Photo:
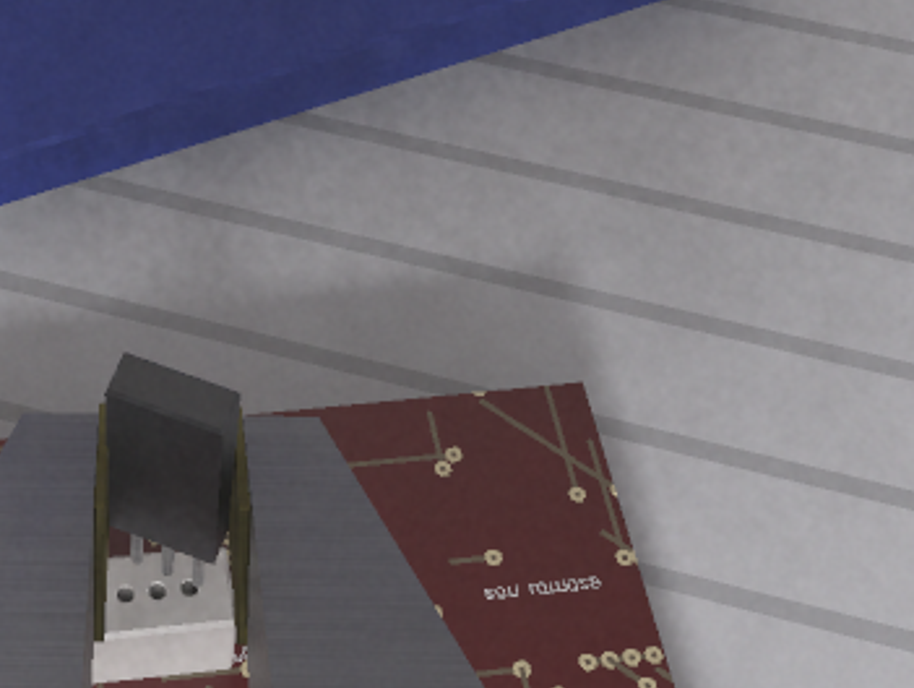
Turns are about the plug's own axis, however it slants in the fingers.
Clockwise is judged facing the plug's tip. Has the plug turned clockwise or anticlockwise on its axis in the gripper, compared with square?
Anticlockwise

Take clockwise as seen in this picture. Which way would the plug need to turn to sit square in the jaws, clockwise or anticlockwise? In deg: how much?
Anticlockwise, 21 degrees

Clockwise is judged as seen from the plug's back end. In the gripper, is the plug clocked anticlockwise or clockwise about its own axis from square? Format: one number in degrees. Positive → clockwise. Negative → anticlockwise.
21

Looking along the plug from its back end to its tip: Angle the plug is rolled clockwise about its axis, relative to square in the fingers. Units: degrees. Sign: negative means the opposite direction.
21
